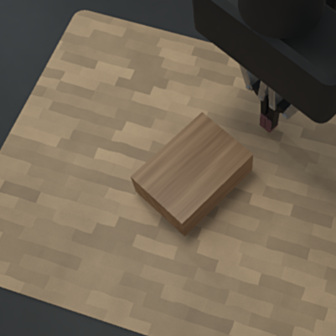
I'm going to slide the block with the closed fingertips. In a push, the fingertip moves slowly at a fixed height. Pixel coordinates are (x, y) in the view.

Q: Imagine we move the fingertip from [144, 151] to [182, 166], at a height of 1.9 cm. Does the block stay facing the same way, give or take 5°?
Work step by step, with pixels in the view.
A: In the view, it goes mostly right.
The center of mass is at [193, 173].
The push's line passes through the center of mass.
Pushing right, through the center of mass, slides it with almost no turn.
Answer: Yes
